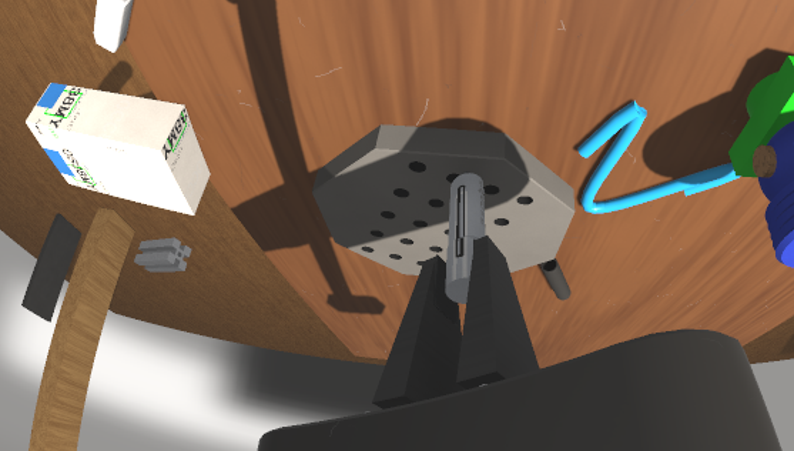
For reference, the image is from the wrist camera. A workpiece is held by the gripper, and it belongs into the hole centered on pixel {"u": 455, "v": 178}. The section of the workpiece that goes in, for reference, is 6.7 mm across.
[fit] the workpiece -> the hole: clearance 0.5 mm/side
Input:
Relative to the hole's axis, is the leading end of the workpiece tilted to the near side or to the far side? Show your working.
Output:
If it were straight, the workpiece would be seen about 55° from end-on
It's seen about 38° from end-on
Its back end leans 55 - 38 = 17° to the near side, so its leading end points to the far side
Answer: Far side

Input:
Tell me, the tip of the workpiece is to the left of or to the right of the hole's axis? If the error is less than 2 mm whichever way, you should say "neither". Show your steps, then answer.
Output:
Leading end at [466, 177], hole at [455, 178]
Gap along the axis ≈ 1.1 mm
Pushed straight in, it lands at [467, 175]
Its miss has a component of 11.7 px right
Scale that way ≈ 2.29 px/mm
Offset = 11.7 / 2.29 = 5.1 mm
Answer: Right

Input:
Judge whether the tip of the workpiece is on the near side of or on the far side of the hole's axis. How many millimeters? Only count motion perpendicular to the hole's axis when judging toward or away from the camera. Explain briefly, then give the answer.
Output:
Leading end at [466, 177], hole at [455, 178]
Gap along the axis ≈ 1.1 mm
Pushed straight in, it lands at [467, 175]
Its miss has a component of 4.8 px to the near side
Scale that way ≈ 1.32 px/mm
Offset = 4.8 / 1.32 = 3.6 mm
Answer: 3.6 mm to the near side

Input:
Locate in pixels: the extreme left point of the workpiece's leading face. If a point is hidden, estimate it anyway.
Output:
[459, 176]

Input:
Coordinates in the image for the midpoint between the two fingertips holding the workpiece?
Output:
[464, 257]

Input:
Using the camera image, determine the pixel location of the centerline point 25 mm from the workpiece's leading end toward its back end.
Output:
[466, 216]

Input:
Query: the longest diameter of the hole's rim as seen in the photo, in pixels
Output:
17

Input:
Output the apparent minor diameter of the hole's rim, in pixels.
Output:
10

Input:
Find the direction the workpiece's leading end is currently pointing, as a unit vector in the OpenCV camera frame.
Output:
[-0.06, -0.62, 0.78]
